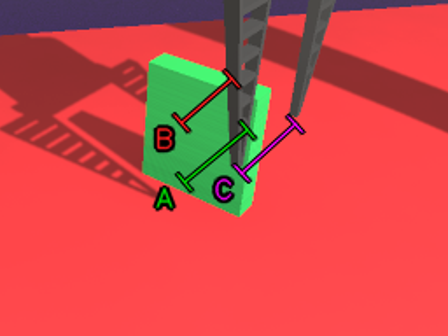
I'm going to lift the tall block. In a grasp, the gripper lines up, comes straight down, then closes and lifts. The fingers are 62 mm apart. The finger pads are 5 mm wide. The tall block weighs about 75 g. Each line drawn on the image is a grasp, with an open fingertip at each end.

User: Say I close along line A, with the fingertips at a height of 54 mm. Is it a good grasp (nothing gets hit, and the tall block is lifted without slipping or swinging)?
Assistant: No.
